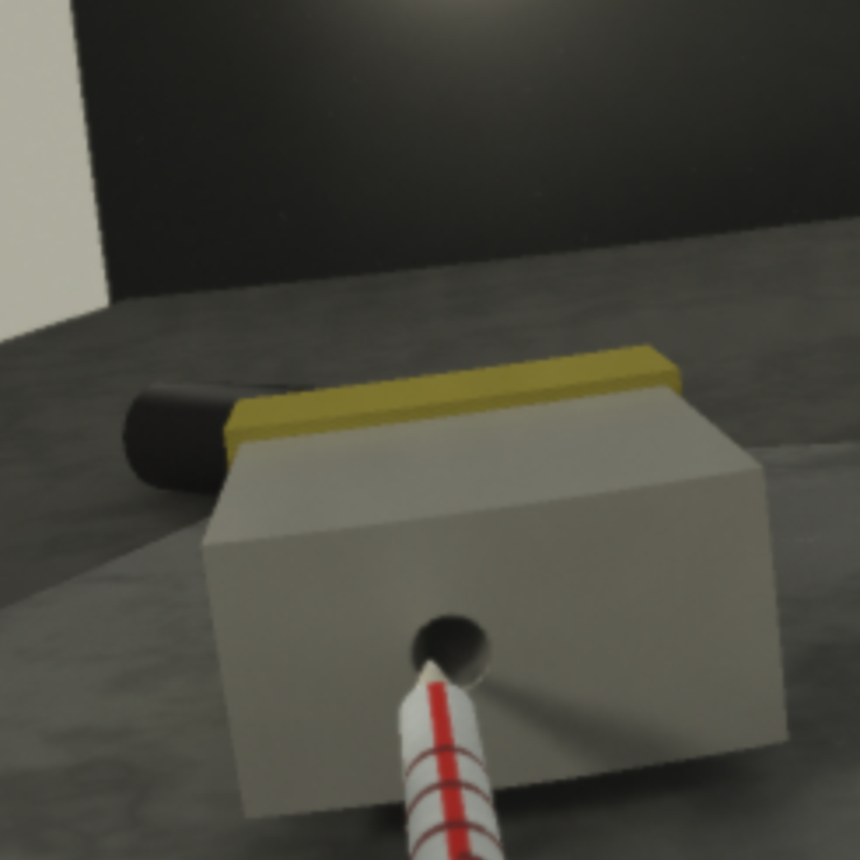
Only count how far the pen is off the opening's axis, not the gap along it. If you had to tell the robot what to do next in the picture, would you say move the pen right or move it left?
I'd say move it right.
